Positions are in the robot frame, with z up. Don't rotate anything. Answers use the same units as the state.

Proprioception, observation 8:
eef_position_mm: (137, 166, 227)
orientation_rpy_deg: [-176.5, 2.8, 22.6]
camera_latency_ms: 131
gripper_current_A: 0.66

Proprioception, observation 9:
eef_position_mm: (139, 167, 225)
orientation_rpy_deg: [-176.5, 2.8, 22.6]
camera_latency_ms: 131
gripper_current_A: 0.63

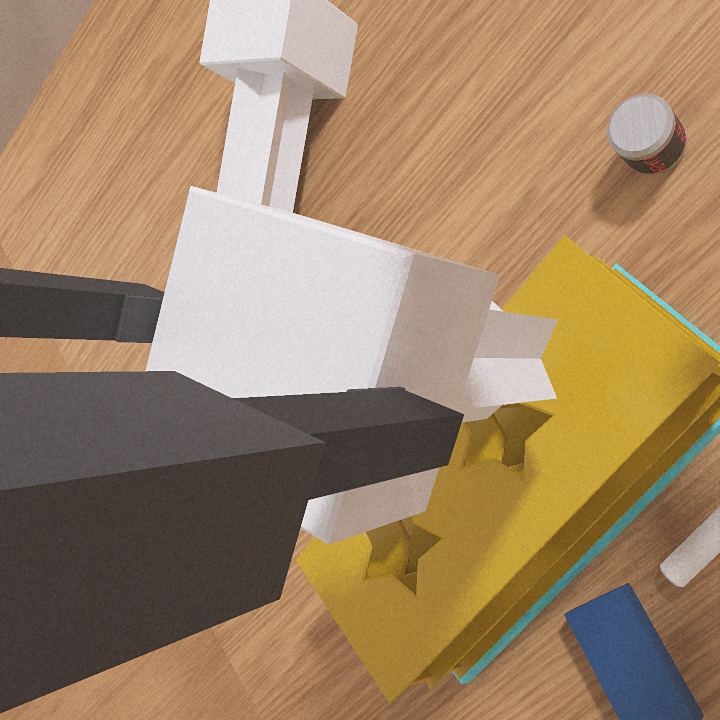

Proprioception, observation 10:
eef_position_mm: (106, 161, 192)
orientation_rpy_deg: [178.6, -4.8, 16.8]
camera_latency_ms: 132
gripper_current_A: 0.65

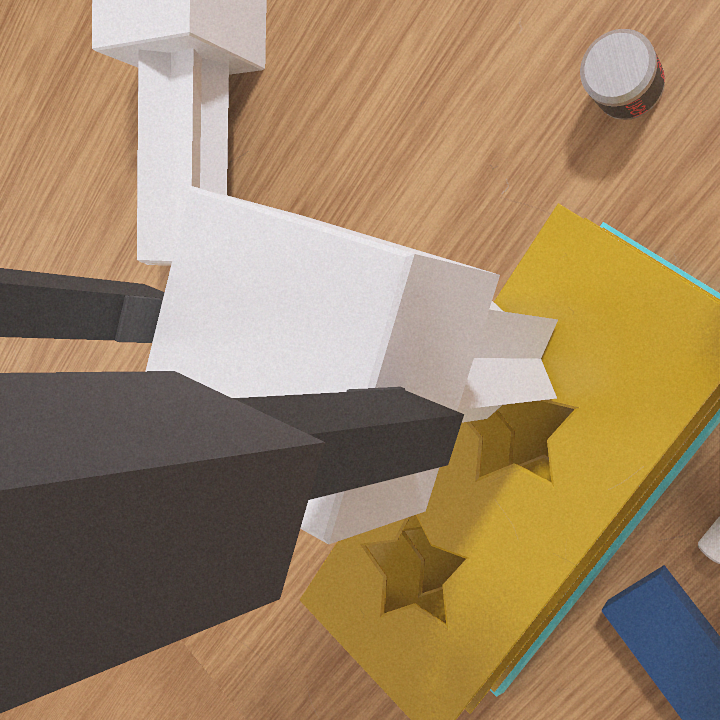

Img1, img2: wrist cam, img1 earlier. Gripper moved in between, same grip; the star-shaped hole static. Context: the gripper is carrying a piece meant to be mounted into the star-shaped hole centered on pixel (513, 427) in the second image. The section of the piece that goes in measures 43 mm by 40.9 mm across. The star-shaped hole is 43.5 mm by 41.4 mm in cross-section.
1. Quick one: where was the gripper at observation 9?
(139, 167, 225)

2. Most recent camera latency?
132 ms
